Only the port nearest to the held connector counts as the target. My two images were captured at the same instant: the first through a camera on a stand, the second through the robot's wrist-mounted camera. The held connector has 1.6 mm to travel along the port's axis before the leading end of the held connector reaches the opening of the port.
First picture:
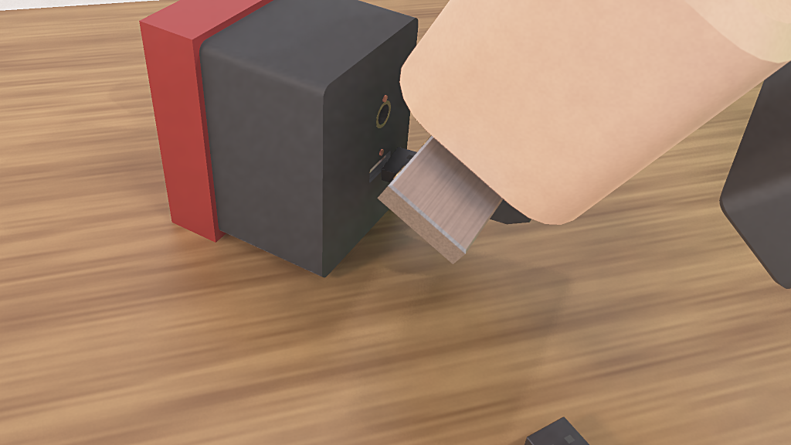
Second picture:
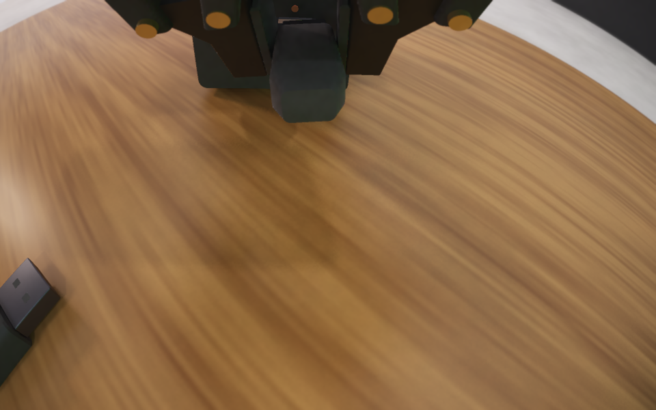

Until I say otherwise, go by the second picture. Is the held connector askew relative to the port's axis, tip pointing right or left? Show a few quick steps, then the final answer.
Tip at (304, 26)
30 mm back along its center line: (306, 68)
If it were straight, that would be at (295, 73)
The difference has a component of 9.5 px right
At about 4.72 px/mm, that's 9.5 / 4.72 = 2.0 mm
Its rear end leans asin(2.0 / 30) = 4° that way, so its tip points left
=> left
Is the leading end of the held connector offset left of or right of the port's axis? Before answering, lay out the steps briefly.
Tip at (304, 26), port at (294, 25)
Gap along the axis ≈ 1.6 mm
Pushed straight in, it lands at (304, 25)
Its miss has a component of 9.8 px right
Scale that way ≈ 3.45 px/mm
Offset = 9.8 / 3.45 = 2.8 mm
=> right
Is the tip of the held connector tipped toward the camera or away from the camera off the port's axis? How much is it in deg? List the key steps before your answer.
If it were straight, the held connector would be seen about 20° from end-on
It's seen about 18° from end-on
Its rear end leans 20 - 18 = 2° toward the camera, so its tip points away from the camera
=> 2° away
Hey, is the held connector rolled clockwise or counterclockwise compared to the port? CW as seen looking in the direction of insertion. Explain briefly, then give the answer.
Across its tip, its midline runs from (283, 28) to (325, 26)
Matched to the port, that would run from (282, 26) to (325, 27)
So it's rolled about 4° counterclockwise
=> counterclockwise
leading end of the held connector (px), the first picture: (389, 163)
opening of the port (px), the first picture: (380, 166)
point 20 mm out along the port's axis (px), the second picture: (287, 52)
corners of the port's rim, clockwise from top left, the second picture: (273, 16), (316, 18), (315, 33), (273, 32)
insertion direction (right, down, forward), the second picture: [0.00, -0.76, 0.65]
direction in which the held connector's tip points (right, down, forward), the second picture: [-0.08, -0.73, 0.68]
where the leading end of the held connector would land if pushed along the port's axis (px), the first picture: (384, 161)
